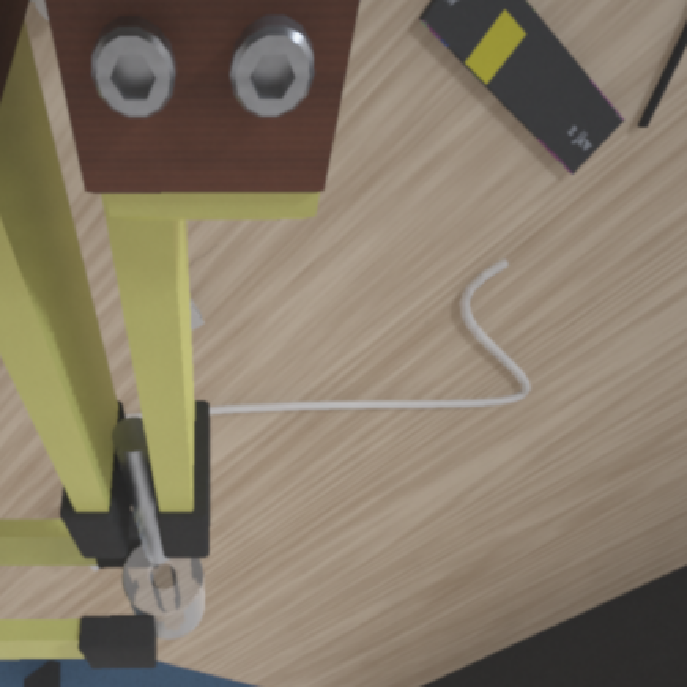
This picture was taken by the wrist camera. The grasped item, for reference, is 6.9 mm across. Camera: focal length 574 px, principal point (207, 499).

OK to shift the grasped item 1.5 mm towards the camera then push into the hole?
Yes. It's already straight, so go ahead.
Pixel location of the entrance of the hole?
(162, 574)
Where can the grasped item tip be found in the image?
(158, 550)
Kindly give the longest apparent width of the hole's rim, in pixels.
27 px
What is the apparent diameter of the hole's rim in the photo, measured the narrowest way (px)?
25 px
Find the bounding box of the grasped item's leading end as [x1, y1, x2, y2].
[144, 537, 172, 563]
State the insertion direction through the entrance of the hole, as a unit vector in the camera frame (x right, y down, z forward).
[0.01, 0.45, 0.89]
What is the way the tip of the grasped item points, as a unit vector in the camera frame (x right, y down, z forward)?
[0.01, 0.45, 0.89]
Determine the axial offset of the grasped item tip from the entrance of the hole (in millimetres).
13.3 mm
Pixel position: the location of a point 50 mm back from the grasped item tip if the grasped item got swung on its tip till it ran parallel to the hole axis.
(133, 438)
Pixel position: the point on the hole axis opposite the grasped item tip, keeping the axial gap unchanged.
(158, 556)
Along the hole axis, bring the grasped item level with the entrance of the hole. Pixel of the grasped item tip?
(162, 569)
